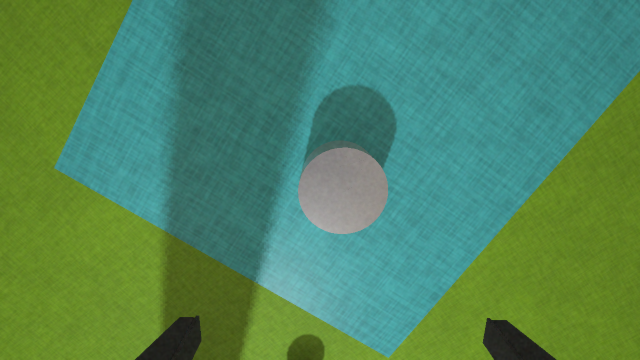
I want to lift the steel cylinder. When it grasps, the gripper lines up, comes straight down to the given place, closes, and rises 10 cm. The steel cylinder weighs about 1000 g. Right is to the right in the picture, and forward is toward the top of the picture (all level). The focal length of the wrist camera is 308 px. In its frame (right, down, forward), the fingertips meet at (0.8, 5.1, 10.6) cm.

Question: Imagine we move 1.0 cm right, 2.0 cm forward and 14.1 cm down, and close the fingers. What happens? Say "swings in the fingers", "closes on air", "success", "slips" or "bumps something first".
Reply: success
